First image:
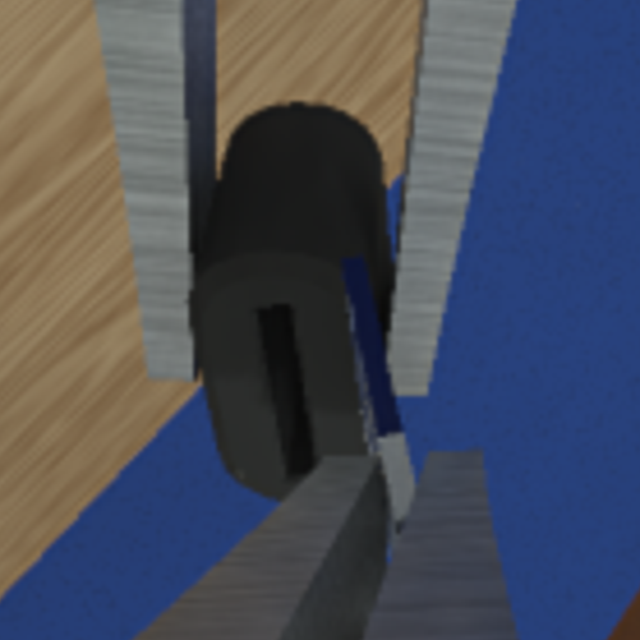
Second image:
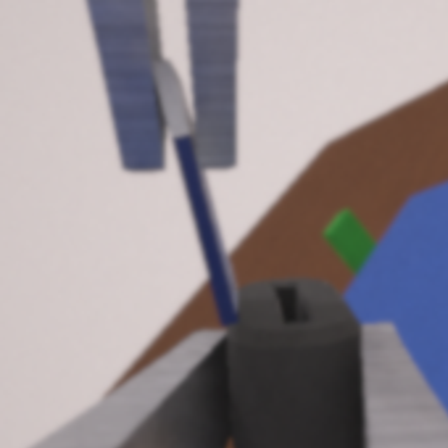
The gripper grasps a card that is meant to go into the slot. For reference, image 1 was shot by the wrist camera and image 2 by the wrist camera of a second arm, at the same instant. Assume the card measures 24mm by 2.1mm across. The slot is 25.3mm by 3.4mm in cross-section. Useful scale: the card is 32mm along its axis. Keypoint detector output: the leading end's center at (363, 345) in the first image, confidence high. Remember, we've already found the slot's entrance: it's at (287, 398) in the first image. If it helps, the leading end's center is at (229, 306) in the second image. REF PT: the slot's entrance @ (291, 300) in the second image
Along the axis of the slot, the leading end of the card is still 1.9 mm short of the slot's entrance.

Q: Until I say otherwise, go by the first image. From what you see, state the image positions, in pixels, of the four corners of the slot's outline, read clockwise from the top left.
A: (254, 309), (289, 308), (316, 478), (285, 479)
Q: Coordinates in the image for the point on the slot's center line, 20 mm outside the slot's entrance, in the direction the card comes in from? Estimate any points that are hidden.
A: (265, 550)
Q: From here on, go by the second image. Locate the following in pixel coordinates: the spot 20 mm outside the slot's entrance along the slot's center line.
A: (285, 166)
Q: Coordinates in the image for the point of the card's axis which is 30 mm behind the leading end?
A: (172, 86)
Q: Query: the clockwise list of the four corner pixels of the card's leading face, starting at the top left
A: (222, 293), (236, 289), (238, 323), (221, 327)
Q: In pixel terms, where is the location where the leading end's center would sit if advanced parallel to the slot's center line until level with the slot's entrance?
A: (230, 320)
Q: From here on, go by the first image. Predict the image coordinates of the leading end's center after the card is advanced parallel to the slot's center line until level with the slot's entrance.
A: (364, 332)
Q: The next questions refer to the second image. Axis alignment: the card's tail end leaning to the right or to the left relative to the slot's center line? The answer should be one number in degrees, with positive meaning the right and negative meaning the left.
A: -12
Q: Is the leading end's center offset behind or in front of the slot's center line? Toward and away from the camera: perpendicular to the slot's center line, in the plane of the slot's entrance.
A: In front
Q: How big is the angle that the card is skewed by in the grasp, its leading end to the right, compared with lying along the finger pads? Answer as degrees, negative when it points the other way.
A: 12
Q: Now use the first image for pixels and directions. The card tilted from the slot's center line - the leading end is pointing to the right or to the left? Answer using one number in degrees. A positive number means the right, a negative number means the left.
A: -12
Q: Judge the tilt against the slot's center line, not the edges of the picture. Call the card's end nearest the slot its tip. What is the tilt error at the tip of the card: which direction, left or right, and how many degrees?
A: Left, 12°
